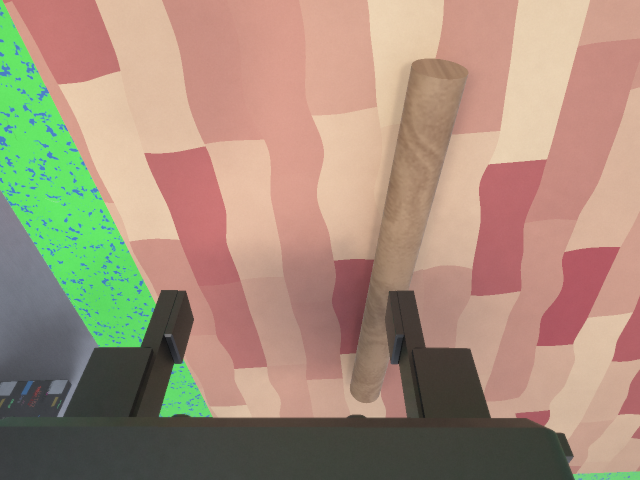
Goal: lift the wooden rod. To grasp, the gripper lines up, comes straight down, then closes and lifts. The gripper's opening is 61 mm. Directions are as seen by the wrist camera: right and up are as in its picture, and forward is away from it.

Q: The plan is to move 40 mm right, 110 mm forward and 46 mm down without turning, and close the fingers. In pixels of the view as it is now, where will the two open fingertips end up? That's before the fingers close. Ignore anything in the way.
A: (319, 358) and (429, 358)

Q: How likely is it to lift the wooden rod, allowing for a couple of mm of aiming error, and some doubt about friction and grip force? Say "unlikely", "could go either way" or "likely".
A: likely

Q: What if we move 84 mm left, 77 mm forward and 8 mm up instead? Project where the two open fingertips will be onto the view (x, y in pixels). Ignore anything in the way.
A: (62, 265) and (189, 265)

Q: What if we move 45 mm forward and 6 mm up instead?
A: (221, 274) and (370, 274)

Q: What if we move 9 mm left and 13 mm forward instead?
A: (174, 299) and (353, 299)

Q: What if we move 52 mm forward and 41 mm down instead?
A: (225, 383) and (368, 384)
